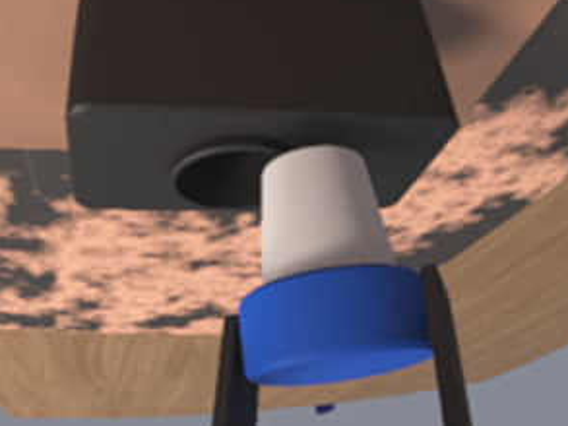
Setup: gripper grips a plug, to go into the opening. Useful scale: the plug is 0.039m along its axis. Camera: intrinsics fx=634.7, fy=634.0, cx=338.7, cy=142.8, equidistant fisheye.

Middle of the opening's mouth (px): (235, 181)
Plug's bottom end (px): (313, 171)
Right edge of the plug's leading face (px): (363, 165)
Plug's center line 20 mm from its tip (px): (328, 268)
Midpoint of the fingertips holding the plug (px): (335, 307)
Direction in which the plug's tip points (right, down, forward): [-0.15, -0.87, 0.47]
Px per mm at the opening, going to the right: 4.8
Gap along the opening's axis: 3.5 mm
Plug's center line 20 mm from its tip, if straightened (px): (329, 266)
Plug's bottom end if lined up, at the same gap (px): (237, 196)
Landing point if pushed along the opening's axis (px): (311, 155)
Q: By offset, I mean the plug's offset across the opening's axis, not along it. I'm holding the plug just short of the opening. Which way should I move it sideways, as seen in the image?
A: Left.
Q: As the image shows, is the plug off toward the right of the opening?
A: Yes
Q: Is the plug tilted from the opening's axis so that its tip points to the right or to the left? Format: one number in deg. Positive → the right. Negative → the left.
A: 1
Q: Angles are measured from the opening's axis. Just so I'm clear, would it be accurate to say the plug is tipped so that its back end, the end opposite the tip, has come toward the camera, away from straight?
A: No
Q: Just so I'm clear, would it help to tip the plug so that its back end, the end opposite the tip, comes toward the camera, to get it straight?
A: Yes
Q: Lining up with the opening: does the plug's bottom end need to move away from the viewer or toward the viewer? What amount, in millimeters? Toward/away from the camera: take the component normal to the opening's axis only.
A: 6.9 mm away
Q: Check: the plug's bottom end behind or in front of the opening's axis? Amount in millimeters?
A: 6.9 mm in front
